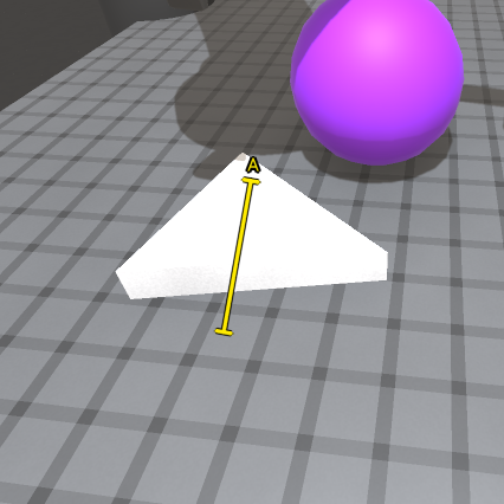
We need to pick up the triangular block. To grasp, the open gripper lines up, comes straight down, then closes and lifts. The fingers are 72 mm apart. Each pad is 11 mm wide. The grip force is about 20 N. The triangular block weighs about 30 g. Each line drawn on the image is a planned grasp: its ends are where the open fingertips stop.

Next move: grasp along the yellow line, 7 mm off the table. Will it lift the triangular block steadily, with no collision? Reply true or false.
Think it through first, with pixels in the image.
Open fingertips: (250, 180) and (223, 332)
Way in: a finger hits the triangular block at (237, 168).
Answer: false
